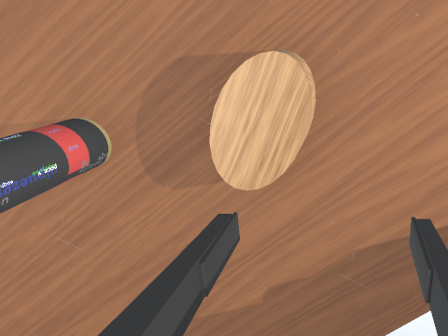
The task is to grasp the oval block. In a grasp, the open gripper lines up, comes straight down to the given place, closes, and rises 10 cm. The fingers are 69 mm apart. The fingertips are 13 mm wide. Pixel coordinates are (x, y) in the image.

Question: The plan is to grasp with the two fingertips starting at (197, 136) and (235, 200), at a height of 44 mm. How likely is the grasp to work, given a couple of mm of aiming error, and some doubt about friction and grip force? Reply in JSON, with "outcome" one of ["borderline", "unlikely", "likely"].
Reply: {"outcome": "unlikely"}
